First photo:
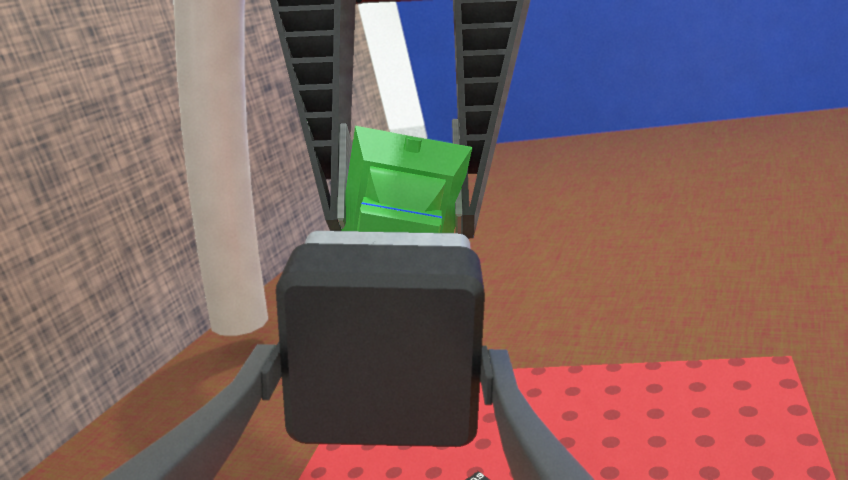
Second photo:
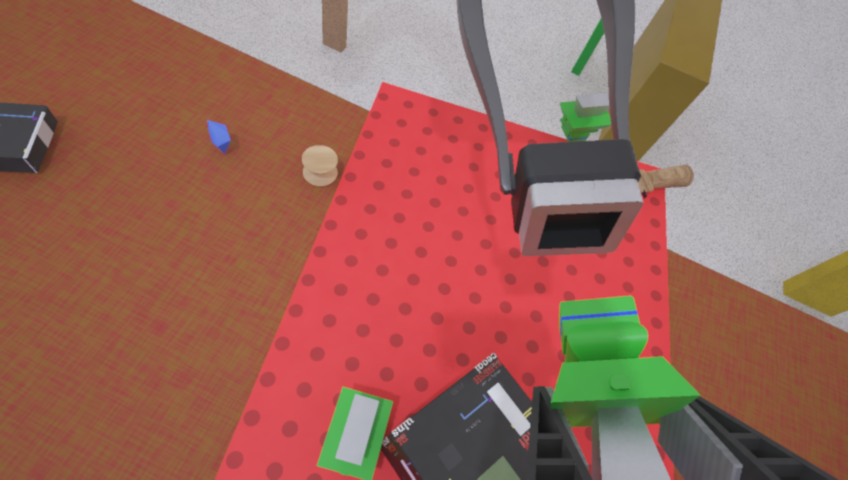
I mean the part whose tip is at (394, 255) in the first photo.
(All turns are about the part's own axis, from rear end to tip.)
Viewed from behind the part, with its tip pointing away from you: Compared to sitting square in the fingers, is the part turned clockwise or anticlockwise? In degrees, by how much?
13 degrees anticlockwise
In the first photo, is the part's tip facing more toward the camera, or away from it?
toward
